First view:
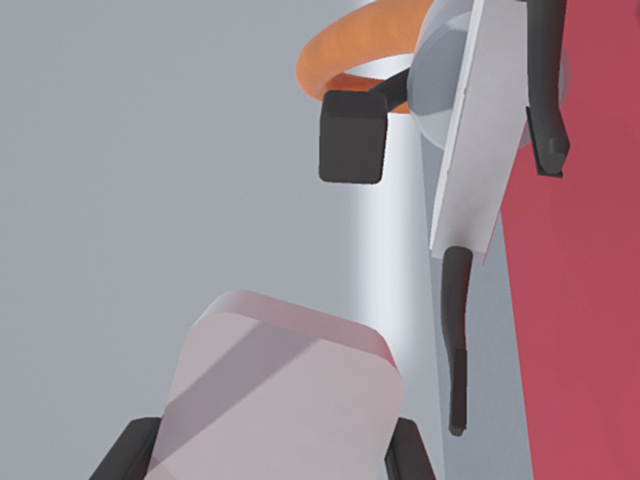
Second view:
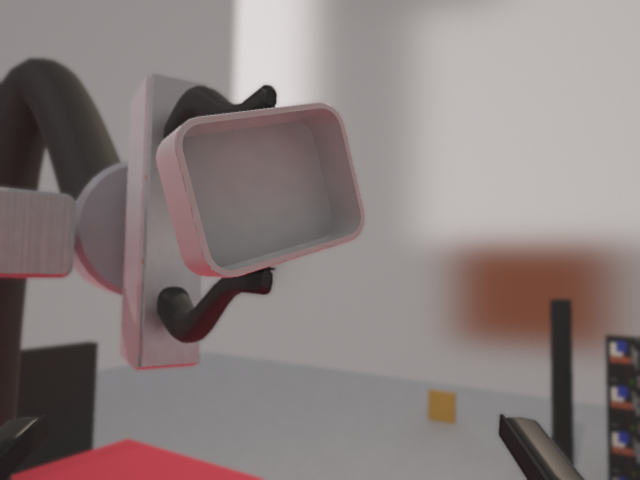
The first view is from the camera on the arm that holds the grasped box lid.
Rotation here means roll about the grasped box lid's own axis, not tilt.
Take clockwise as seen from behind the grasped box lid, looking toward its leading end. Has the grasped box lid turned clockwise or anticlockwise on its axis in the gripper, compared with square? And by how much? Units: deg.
clockwise, 17.0°
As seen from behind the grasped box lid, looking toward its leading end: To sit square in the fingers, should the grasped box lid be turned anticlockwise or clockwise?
anticlockwise
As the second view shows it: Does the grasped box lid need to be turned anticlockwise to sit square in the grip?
no
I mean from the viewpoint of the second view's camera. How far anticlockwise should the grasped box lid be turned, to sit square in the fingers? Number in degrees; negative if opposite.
-17.0
